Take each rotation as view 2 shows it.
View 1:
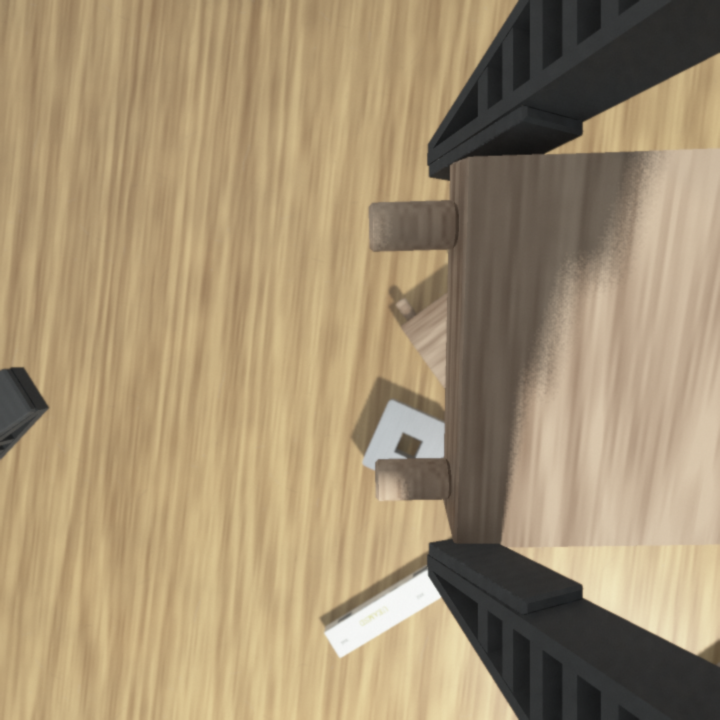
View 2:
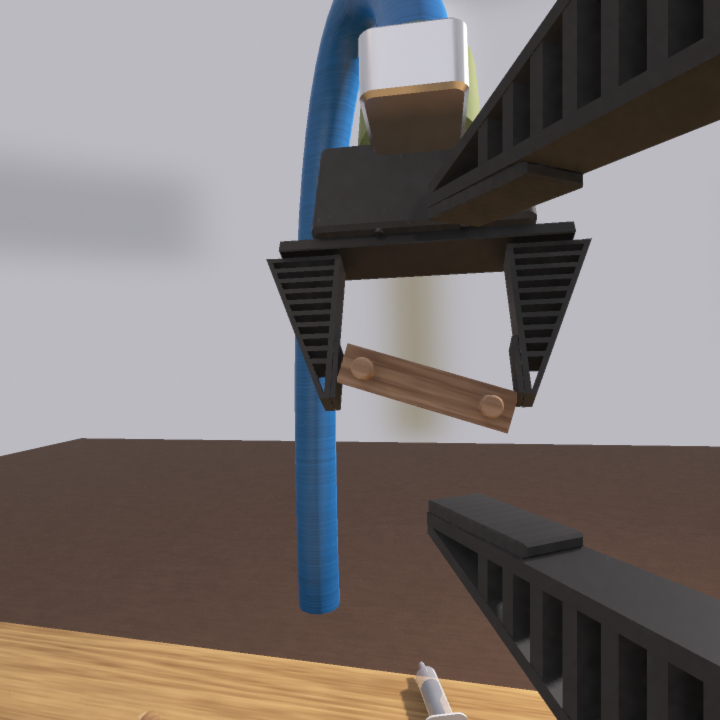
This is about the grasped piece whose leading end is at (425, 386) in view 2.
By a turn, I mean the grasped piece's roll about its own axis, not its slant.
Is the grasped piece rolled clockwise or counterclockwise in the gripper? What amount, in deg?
18 degrees clockwise
